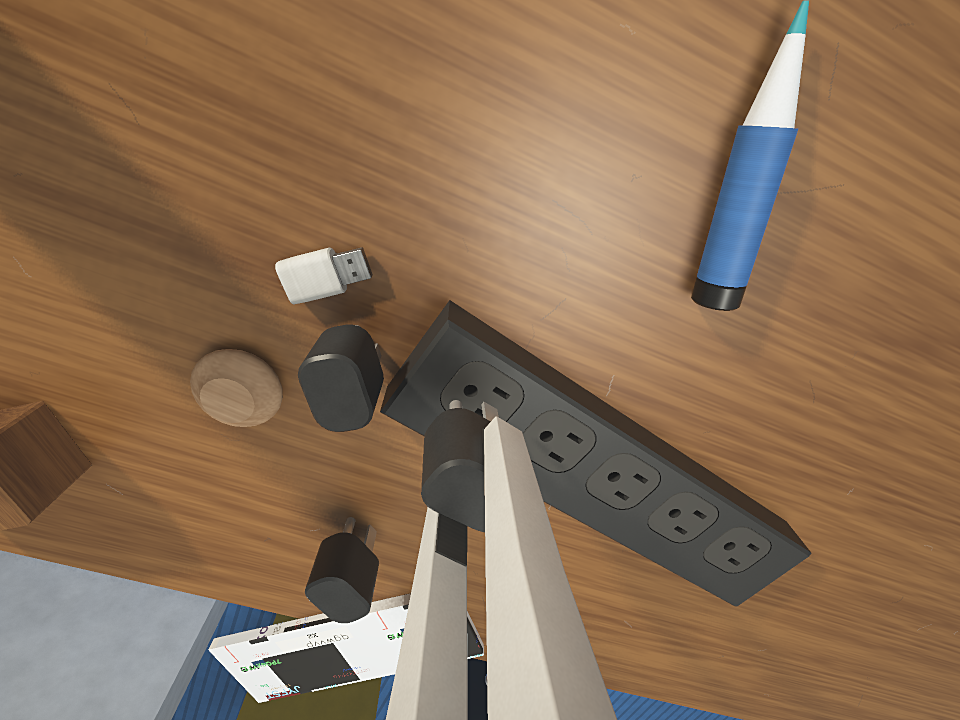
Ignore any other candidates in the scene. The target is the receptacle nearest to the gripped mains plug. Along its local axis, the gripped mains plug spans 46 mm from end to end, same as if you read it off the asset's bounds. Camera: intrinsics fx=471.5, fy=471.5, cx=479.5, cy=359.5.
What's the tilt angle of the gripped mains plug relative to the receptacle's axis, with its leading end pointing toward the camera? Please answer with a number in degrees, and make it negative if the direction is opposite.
1.1

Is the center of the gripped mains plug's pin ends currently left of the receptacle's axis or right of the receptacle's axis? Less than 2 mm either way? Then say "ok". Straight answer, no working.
left

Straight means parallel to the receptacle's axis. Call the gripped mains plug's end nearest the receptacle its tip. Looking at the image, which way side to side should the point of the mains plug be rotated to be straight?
Right

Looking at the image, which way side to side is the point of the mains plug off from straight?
Left

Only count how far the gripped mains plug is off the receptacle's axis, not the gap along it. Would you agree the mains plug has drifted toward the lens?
Yes

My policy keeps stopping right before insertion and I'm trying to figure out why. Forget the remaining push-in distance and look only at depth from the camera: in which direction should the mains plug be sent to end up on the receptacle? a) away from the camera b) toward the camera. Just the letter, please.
a

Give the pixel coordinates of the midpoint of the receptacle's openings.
(482,397)

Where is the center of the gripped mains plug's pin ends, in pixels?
(468,411)

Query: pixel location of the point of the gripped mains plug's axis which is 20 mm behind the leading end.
(471,444)

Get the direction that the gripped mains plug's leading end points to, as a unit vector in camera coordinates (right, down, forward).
[-0.07, -0.47, 0.88]

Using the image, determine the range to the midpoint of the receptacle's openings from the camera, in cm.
19.6 cm

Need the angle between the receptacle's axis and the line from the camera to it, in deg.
31.9

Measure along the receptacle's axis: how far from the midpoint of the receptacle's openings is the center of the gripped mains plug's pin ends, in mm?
16 mm

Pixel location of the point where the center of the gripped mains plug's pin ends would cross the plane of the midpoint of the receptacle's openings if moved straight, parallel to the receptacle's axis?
(468,389)
